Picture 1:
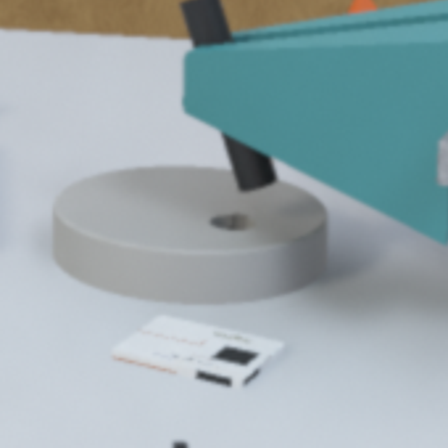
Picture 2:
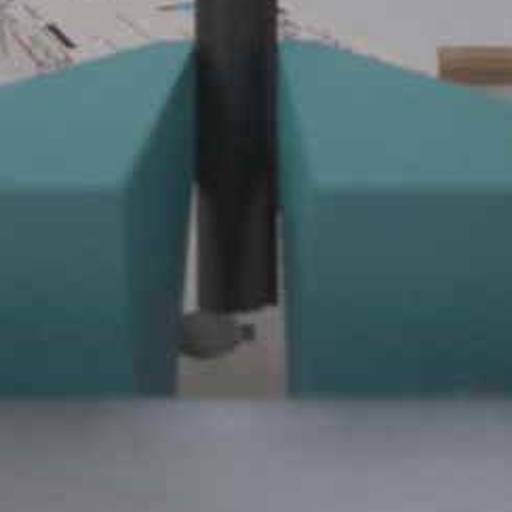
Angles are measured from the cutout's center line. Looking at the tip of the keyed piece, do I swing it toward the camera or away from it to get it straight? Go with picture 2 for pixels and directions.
Away
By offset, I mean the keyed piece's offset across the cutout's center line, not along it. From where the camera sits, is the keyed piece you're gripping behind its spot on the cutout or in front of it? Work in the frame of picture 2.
In front
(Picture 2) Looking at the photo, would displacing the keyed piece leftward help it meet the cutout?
Yes
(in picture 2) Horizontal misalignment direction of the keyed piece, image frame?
right
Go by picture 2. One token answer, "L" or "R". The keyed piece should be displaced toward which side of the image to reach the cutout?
L
